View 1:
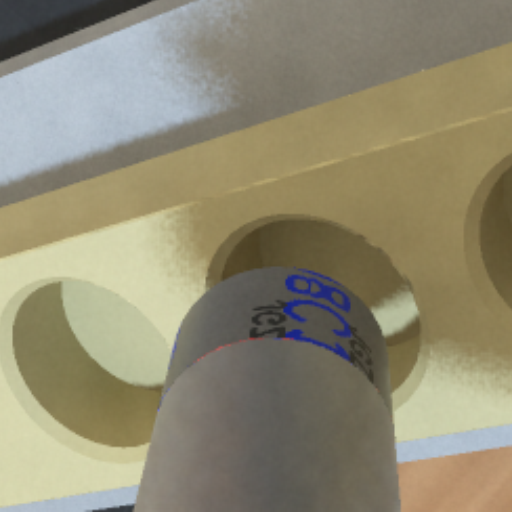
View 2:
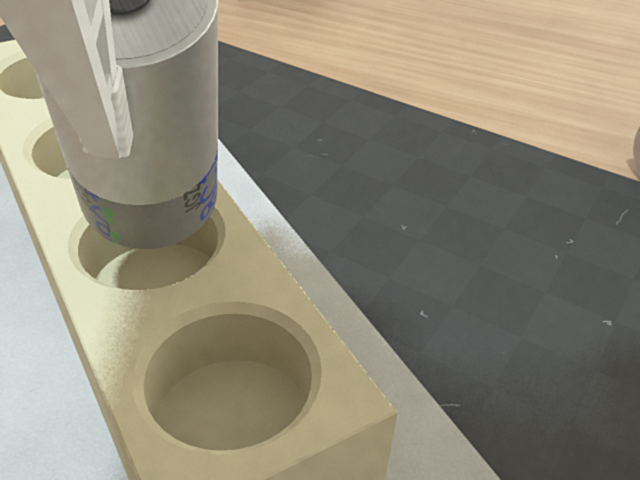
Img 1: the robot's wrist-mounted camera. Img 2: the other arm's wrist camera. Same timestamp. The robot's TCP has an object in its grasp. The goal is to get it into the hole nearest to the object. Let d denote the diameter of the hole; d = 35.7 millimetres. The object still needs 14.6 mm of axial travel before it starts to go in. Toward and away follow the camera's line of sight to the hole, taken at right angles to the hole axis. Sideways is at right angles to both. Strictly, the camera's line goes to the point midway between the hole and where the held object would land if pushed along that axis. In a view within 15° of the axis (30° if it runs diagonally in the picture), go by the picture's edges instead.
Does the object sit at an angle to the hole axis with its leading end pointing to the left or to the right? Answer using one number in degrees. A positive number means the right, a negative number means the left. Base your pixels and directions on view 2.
0
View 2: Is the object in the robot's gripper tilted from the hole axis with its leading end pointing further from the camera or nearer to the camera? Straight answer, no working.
Further
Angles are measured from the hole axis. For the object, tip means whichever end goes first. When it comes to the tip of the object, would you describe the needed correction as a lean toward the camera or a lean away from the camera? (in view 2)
Toward
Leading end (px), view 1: [280, 363]
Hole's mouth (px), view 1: [313, 321]
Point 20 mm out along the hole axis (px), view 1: [266, 396]
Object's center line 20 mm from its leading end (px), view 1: [273, 446]
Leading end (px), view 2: [149, 189]
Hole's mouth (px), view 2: [147, 234]
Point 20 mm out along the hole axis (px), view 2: [136, 171]
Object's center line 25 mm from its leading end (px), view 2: [139, 125]
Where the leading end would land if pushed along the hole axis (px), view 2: [156, 234]
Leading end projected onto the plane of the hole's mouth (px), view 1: [314, 310]
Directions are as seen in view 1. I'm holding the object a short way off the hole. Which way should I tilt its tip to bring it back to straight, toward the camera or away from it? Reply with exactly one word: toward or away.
toward
